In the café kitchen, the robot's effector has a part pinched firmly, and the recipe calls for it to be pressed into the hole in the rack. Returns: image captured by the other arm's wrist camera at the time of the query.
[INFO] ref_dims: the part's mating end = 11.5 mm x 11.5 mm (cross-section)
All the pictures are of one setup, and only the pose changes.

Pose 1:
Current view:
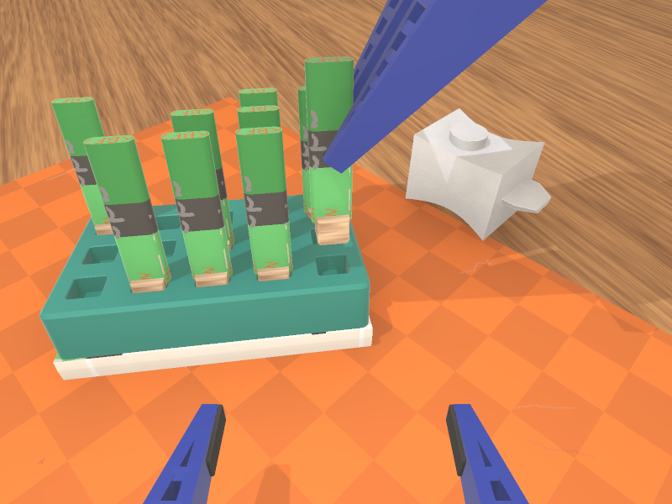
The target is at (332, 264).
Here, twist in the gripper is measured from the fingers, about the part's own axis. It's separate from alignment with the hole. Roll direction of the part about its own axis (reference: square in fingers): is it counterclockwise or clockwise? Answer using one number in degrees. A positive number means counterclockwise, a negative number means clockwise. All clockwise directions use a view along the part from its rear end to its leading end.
0.0
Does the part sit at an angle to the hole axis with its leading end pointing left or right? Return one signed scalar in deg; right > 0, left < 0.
0.0
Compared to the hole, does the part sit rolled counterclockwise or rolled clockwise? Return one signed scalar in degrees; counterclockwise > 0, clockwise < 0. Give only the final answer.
0.0
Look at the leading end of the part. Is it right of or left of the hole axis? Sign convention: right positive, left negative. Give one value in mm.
0
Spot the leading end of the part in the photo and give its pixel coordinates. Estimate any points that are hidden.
(331, 235)
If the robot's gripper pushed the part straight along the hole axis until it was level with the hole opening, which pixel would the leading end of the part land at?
(332, 264)
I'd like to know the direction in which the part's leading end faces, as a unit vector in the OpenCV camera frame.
[0.01, 0.81, 0.58]
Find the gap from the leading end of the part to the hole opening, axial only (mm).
13 mm

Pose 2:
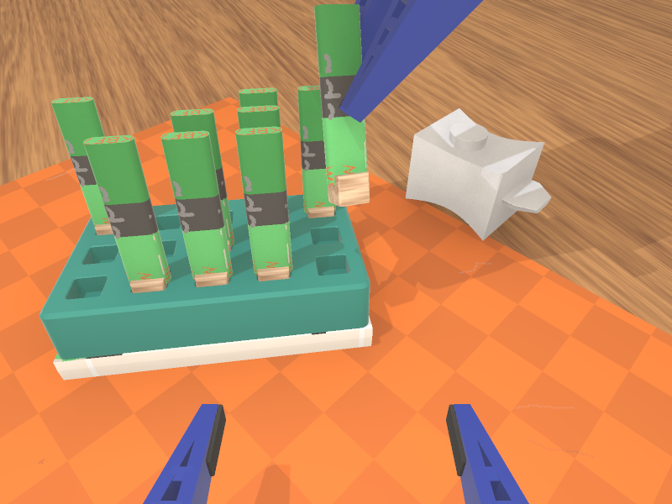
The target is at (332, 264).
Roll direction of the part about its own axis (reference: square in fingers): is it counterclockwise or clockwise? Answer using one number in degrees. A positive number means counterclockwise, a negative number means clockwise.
-0.6
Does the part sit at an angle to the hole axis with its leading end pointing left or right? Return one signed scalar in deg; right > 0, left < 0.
3.6
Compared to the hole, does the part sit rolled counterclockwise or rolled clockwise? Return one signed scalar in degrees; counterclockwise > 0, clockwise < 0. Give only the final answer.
14.0
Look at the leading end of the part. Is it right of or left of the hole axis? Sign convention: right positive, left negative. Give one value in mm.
6
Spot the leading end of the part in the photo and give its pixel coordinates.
(349, 202)
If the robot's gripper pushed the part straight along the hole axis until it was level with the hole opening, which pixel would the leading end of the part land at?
(348, 265)
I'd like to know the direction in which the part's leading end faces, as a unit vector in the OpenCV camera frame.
[0.07, 0.95, 0.30]
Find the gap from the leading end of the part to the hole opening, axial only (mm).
28 mm

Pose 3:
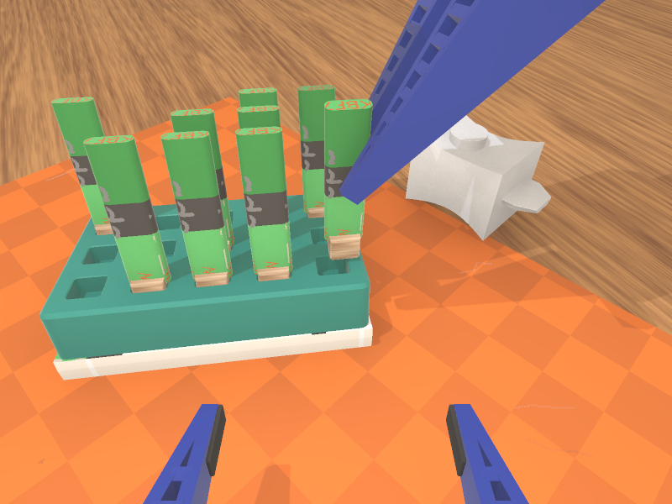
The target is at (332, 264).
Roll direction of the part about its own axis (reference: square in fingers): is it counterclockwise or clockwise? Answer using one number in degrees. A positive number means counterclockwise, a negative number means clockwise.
0.0
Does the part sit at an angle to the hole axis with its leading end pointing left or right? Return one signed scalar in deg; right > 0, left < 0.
-1.5
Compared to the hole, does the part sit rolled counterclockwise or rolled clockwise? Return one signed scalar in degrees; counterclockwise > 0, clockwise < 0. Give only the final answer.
0.0
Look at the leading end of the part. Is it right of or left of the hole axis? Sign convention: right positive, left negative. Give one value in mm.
4
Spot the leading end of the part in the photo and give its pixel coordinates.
(342, 248)
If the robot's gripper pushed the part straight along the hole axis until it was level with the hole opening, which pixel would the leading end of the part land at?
(342, 253)
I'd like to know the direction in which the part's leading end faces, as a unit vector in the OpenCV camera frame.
[-0.02, 0.69, 0.72]
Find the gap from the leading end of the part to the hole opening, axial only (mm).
2 mm

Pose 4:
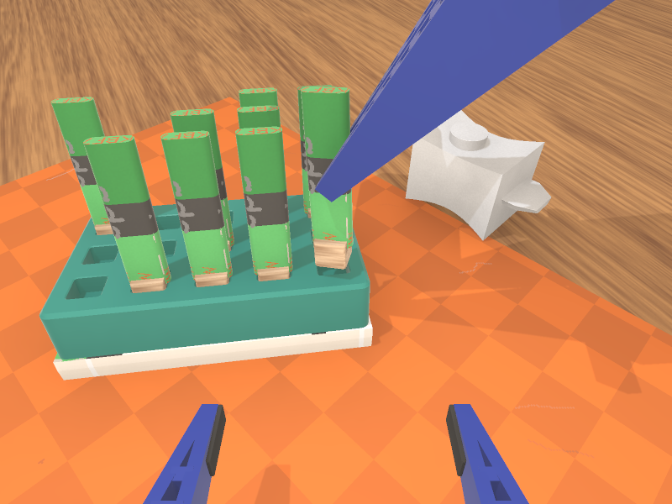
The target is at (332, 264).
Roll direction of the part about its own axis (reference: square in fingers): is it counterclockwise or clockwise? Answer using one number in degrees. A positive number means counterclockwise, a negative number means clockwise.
-2.7
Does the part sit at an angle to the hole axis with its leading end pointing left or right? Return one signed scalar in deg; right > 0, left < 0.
1.8
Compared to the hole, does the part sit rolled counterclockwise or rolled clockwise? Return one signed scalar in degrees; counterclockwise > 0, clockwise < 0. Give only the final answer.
-21.7
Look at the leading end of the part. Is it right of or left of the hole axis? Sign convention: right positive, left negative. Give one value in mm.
1
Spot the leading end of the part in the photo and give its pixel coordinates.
(333, 258)
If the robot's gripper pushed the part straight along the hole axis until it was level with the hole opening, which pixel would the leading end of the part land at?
(334, 271)
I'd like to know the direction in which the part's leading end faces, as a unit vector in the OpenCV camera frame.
[0.04, 0.81, 0.58]
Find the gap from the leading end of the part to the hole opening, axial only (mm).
6 mm

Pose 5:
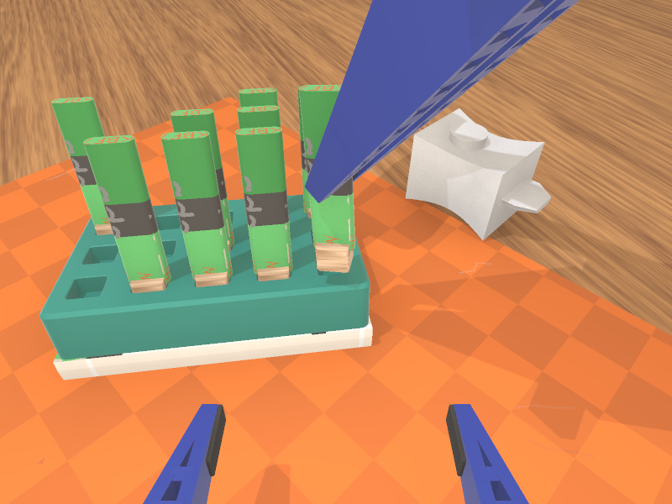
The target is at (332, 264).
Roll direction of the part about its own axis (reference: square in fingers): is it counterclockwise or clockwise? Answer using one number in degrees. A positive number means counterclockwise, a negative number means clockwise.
25.6
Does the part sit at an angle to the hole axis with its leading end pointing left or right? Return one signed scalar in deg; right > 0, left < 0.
2.6
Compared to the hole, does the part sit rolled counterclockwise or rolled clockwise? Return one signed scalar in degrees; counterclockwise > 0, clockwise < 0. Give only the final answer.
-18.6
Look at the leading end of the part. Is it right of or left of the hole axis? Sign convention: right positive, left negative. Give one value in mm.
1
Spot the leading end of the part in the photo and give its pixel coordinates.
(335, 262)
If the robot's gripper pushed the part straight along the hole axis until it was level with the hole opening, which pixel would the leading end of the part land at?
(336, 279)
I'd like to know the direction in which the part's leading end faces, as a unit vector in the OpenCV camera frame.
[0.05, 0.82, 0.57]
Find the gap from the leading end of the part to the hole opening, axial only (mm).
8 mm

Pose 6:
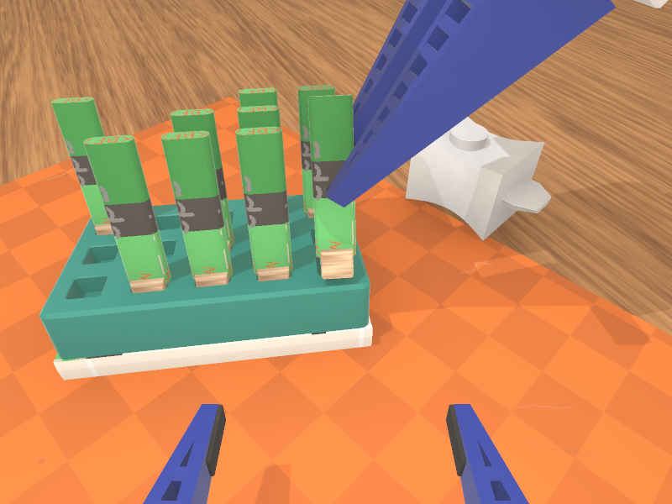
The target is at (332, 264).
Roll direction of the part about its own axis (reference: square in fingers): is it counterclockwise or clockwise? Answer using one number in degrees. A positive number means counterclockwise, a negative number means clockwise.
-4.3
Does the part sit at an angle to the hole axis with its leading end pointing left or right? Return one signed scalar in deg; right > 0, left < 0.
1.4
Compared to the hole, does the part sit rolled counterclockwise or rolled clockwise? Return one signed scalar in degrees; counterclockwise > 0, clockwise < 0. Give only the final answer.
-4.2
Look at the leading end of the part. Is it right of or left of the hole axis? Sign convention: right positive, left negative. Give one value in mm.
2
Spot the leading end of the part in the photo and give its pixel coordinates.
(336, 272)
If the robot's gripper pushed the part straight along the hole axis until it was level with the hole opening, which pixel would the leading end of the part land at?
(336, 277)
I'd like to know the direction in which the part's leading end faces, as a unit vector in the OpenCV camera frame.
[0.04, 0.94, 0.34]
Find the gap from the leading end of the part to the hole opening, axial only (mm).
2 mm

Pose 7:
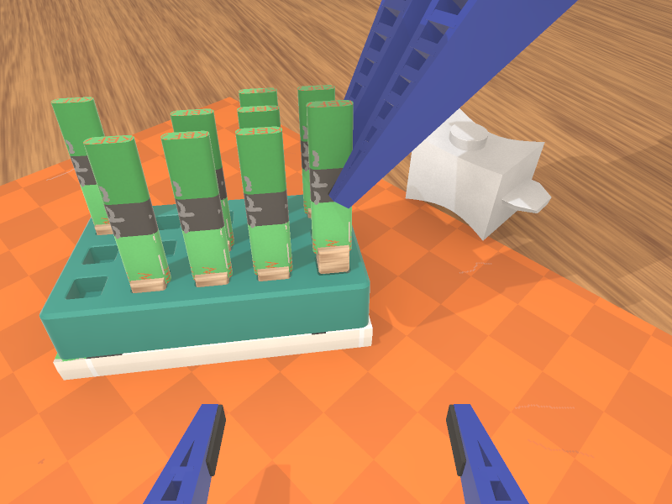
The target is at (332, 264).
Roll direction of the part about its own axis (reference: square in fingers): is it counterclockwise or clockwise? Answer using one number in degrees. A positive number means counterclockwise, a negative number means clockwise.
-14.8
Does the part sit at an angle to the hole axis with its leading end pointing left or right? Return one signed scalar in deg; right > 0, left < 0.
0.0
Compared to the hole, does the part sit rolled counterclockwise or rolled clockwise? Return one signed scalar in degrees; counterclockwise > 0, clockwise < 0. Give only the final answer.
0.0
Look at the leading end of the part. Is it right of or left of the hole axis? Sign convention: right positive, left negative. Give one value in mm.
0
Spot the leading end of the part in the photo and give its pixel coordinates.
(332, 264)
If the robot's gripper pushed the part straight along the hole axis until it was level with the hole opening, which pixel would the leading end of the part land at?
(332, 264)
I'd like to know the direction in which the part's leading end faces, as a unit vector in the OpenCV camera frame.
[0.01, 0.81, 0.58]
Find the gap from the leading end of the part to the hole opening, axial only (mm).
0 mm

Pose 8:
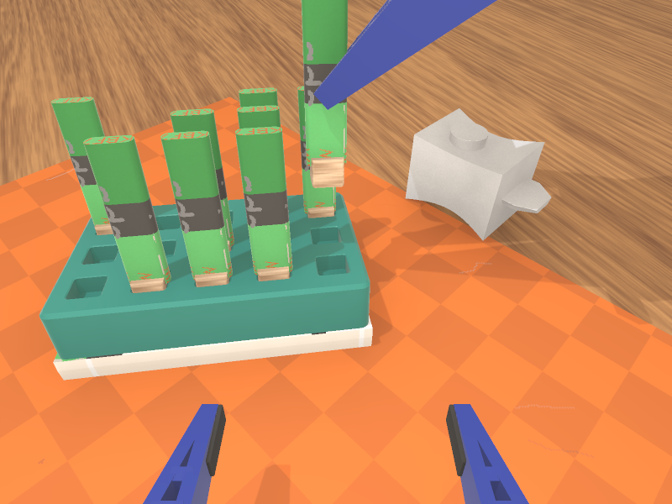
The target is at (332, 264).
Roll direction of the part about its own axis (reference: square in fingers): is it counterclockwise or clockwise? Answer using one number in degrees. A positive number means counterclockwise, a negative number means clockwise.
15.0
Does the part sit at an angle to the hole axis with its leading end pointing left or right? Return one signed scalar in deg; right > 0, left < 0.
-0.5
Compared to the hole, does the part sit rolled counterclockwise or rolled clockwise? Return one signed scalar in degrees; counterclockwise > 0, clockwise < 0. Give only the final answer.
-0.6
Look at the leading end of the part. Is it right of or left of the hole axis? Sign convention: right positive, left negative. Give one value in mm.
-2
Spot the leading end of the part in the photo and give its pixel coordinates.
(326, 182)
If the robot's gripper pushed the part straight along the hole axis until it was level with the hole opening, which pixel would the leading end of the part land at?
(328, 246)
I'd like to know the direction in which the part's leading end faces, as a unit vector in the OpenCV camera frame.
[0.00, 0.88, 0.47]
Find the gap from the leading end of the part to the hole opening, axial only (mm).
29 mm
